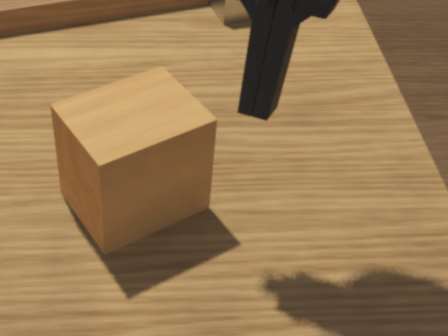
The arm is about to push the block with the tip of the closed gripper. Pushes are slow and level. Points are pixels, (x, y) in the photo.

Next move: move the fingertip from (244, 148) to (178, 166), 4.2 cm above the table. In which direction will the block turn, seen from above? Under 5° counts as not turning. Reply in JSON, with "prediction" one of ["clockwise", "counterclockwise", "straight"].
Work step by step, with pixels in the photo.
In the photo, it goes mostly left.
The center of mass is at (133, 158). Projected to the push's height, it's at (133, 150).
The push's line passes below the center of mass.
Pushing left, below the center of mass, turns it clockwise.
Answer: {"prediction": "clockwise"}
